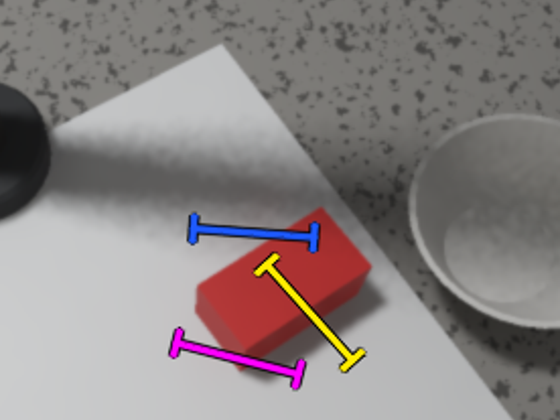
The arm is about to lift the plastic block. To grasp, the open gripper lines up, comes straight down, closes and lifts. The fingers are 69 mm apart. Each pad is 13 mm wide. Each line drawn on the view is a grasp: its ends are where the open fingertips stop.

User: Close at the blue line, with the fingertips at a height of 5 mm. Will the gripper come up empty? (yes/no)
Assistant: yes
